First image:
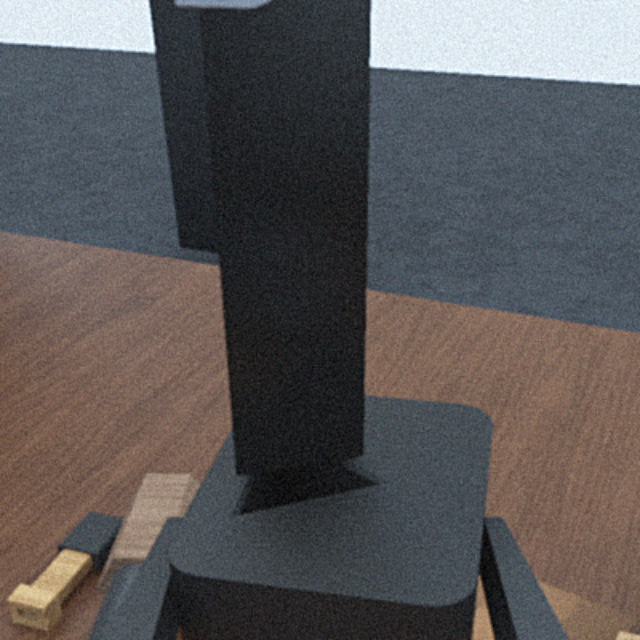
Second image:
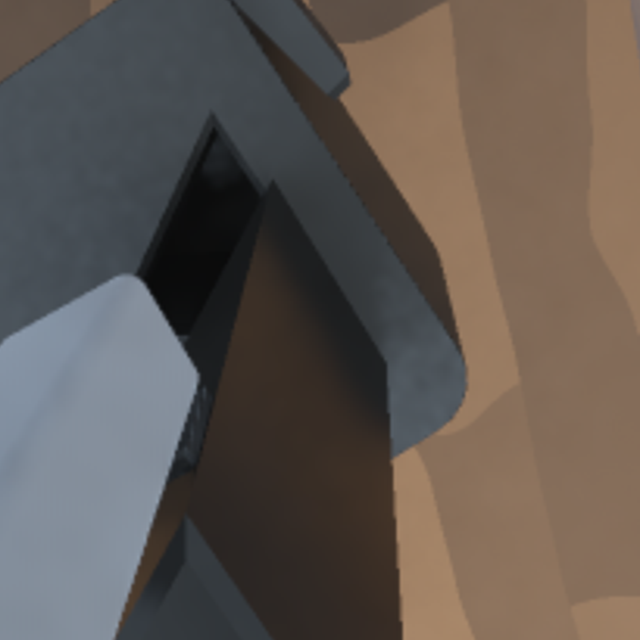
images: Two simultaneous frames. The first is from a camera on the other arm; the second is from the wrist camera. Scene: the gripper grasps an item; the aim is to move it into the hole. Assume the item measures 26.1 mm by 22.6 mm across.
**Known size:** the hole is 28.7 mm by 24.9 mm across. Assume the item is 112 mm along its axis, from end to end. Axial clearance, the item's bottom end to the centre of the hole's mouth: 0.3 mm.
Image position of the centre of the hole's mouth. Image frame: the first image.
(298, 472)
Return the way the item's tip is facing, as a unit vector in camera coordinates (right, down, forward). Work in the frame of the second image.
[0.00, -0.38, 0.93]
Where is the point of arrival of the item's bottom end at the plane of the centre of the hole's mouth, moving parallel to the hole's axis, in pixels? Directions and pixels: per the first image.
(292, 451)
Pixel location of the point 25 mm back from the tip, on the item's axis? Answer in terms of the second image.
(267, 358)
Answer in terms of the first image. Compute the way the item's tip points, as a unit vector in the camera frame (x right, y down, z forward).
[0.00, 0.84, 0.55]
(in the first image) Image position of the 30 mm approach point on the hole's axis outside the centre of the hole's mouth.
(291, 337)
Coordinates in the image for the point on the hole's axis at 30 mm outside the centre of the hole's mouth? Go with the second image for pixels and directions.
(204, 325)
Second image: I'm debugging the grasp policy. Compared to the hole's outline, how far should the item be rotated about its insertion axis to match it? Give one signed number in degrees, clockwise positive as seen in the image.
-2°
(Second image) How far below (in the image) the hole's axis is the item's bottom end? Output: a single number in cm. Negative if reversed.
0.4
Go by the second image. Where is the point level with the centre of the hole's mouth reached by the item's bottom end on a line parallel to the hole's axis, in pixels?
(277, 300)
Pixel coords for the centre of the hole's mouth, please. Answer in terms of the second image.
(225, 267)
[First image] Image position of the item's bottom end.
(292, 450)
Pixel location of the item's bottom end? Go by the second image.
(277, 301)
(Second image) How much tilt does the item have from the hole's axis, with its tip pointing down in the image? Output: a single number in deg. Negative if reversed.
-1
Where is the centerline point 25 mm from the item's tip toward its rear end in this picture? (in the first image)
(288, 341)
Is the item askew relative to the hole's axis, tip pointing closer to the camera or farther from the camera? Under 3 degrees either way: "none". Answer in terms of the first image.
none
